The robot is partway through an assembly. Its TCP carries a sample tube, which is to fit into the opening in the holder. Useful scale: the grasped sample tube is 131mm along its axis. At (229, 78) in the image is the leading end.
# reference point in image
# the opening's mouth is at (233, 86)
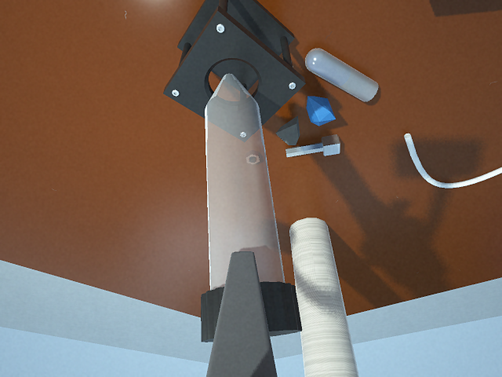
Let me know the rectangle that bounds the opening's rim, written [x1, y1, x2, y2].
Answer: [207, 61, 258, 107]
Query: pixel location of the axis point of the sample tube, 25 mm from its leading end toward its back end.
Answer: (232, 111)
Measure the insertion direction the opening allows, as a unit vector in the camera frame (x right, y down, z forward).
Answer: [-0.02, -0.77, 0.64]
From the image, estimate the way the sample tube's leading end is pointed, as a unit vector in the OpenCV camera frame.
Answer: [-0.10, -0.87, 0.49]
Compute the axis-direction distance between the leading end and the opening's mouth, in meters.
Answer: 0.0009
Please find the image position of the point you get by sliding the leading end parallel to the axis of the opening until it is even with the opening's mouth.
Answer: (229, 77)
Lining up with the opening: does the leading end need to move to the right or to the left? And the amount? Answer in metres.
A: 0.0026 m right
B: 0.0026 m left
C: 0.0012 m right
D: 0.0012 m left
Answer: A
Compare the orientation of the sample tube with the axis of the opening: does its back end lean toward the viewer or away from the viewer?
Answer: away
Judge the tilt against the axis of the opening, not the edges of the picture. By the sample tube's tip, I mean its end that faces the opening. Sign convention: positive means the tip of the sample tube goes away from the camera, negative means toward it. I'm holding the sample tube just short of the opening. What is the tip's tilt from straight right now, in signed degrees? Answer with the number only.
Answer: -10.3
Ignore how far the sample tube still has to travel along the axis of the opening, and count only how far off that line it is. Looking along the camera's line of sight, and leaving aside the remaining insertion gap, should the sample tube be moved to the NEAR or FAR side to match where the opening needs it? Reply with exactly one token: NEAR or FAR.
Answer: FAR
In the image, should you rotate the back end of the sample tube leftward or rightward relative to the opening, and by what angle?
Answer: Leftward, 5.7°
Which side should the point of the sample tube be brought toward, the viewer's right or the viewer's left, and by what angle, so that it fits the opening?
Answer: The viewer's right, 5.7°
